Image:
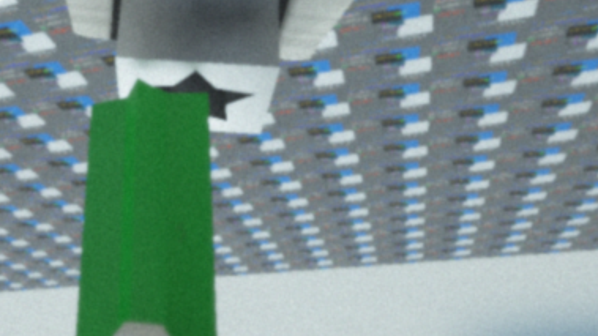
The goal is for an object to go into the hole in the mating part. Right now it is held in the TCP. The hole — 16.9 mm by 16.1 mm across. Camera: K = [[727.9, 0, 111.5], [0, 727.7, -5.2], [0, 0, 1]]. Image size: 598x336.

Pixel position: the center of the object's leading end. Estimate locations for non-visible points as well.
(153, 107)
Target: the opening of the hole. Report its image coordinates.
(193, 98)
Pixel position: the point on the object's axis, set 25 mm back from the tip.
(150, 310)
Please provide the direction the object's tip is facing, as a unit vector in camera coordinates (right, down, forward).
[0.05, -0.80, 0.59]
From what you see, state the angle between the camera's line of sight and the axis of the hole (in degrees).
65°
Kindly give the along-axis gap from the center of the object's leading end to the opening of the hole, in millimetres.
4.3 mm
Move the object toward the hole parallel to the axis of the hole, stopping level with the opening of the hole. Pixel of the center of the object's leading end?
(155, 78)
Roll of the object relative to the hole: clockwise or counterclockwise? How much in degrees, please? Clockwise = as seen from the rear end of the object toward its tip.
counterclockwise, 14°
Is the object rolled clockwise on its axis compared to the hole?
no
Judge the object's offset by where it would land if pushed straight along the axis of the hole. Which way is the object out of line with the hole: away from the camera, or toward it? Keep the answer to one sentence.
It is out of line toward the camera.
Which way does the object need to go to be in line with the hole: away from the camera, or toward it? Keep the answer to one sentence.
It needs to go away from the camera.
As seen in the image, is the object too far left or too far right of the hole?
Too far left
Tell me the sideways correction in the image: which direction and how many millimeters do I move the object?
Right, 5.4 mm
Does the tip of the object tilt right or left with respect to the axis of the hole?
left
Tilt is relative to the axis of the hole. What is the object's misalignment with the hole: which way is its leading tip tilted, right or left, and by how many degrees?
Left, 3 degrees
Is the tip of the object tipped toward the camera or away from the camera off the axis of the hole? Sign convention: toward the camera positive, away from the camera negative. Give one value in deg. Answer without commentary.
-4
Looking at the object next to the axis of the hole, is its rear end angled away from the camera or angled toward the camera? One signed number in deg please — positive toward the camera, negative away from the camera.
4
